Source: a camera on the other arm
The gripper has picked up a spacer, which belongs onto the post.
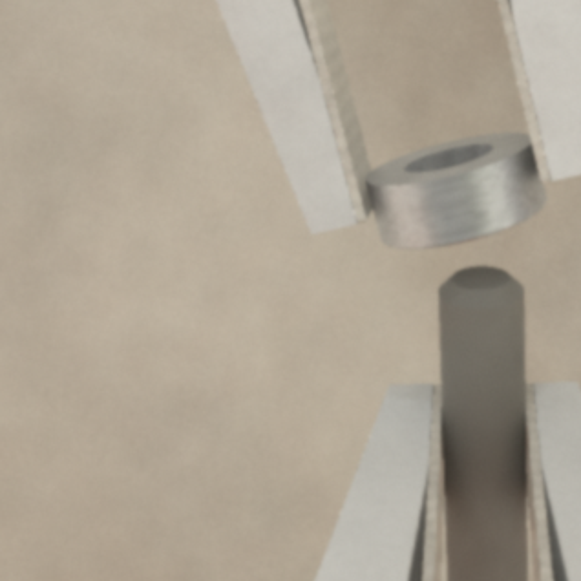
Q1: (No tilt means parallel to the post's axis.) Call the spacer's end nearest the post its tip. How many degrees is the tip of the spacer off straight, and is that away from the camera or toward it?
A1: 6°, toward the camera

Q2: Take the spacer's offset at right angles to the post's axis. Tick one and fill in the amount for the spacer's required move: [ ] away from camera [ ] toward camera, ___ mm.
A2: Toward camera, 4.0 mm

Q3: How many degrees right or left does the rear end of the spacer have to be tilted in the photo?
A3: 12° right.

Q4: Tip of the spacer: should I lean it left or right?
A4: Left.

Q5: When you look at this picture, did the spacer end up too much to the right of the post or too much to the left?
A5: left

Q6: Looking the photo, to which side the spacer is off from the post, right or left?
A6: Left
